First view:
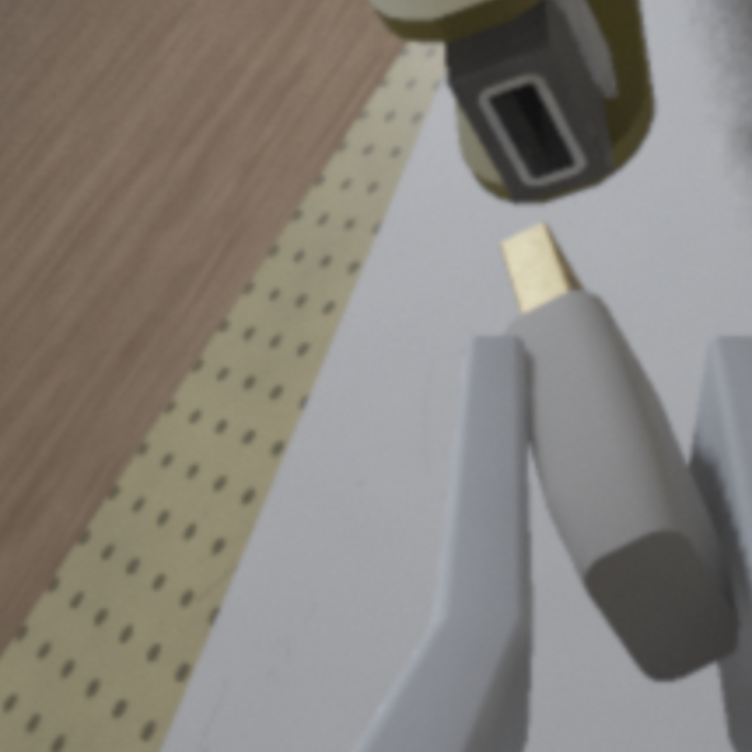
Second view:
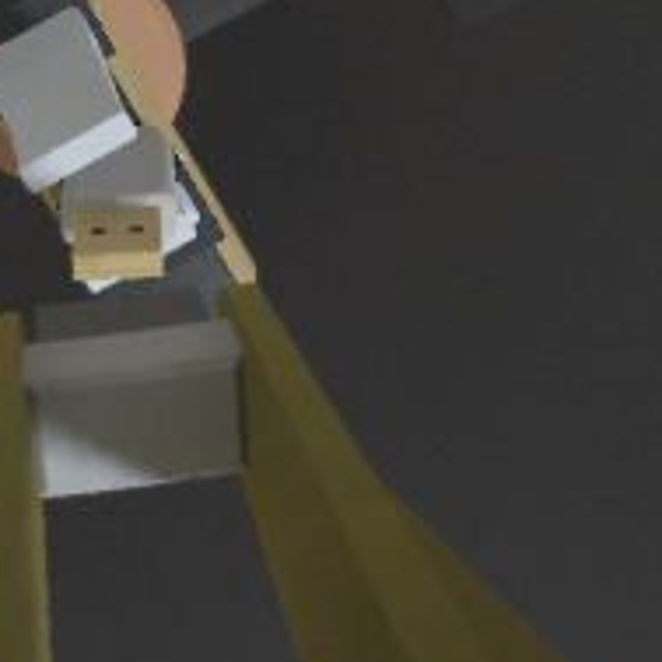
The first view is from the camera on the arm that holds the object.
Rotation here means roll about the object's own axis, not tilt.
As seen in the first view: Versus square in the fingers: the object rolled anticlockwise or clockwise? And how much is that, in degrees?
anticlockwise, 26°

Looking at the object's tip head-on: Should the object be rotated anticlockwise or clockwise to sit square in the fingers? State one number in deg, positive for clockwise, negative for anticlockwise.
-26
